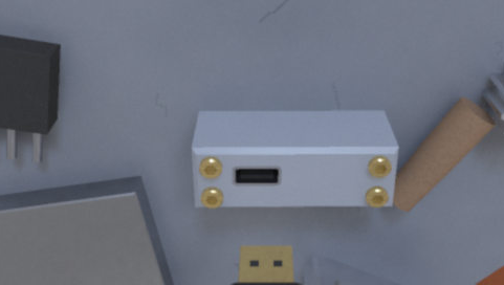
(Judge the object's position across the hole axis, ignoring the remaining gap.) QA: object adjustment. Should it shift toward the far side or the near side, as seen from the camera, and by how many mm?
Far side, 2.4 mm
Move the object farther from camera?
Yes
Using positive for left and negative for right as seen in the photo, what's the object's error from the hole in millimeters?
-2.5 mm
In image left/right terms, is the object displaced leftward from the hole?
No
